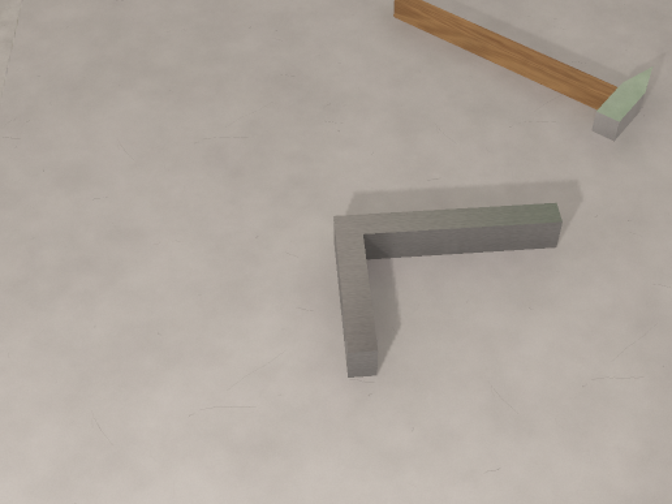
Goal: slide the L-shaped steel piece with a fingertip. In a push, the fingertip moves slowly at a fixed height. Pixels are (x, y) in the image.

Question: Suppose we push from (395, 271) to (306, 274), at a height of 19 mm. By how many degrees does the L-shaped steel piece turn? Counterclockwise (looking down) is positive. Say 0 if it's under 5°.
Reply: -8
